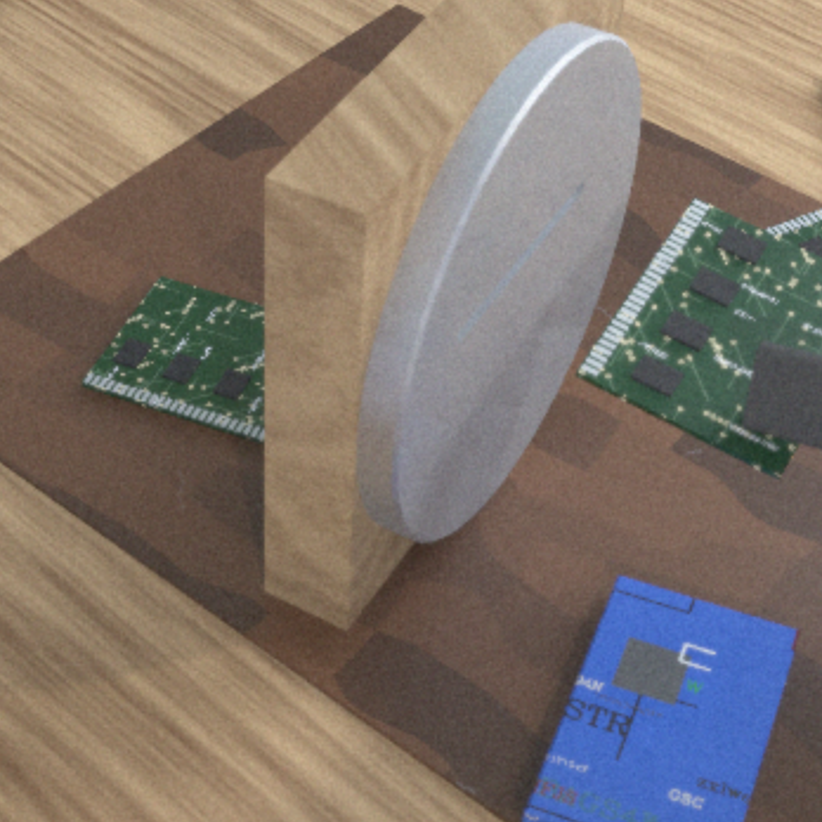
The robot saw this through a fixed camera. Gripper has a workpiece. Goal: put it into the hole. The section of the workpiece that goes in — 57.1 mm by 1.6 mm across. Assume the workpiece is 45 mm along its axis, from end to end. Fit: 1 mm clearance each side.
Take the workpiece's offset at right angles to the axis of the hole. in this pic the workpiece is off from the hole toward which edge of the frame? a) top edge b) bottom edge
a
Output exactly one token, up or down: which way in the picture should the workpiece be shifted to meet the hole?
down
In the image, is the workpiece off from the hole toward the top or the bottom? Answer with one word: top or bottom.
top
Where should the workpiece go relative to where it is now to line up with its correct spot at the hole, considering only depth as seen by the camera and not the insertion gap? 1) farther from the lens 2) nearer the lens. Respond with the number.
2
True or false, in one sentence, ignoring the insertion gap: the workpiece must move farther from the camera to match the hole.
False, it must not move farther from the camera.
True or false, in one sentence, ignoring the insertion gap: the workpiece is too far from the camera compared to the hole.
True, it is too far from the camera.
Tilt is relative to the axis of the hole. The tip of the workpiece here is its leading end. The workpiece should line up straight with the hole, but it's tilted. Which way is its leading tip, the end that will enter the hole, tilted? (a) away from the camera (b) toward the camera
b
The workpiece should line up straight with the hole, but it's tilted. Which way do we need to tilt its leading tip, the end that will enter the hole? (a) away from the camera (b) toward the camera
a
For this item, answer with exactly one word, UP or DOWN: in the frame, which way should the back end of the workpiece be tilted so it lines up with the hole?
UP
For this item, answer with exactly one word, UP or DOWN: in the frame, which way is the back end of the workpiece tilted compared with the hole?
DOWN
